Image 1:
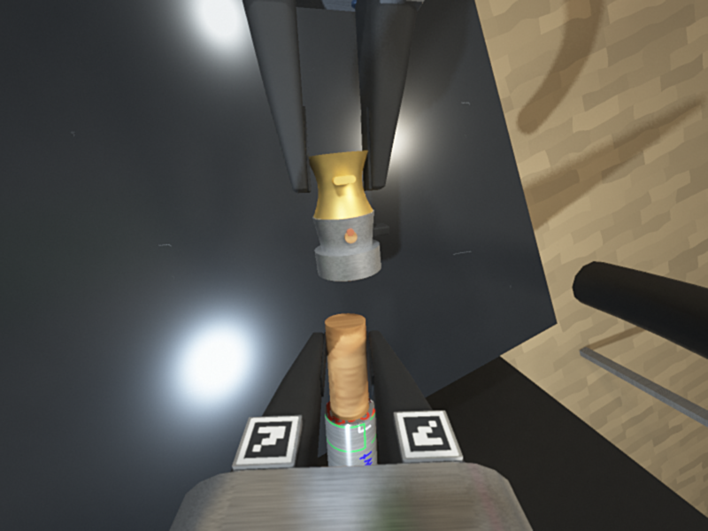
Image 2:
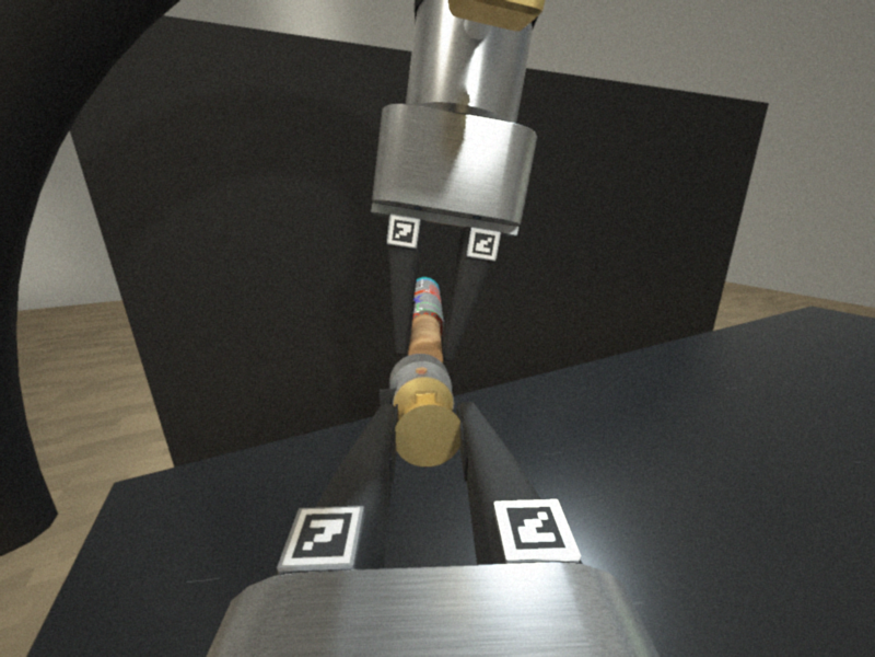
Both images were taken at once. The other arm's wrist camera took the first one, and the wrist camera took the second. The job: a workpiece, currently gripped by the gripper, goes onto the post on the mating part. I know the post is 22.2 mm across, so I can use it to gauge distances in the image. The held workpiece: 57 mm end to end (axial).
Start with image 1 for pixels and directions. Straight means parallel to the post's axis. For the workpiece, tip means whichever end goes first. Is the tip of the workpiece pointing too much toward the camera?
No
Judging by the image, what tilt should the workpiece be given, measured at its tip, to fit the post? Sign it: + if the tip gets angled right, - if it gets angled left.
-3.5°
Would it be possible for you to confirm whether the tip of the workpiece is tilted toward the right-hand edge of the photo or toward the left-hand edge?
It is tilted toward the right-hand edge.
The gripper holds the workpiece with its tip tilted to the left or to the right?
The tip is tilted to the right.
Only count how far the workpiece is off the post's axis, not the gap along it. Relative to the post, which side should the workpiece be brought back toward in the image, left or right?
Left
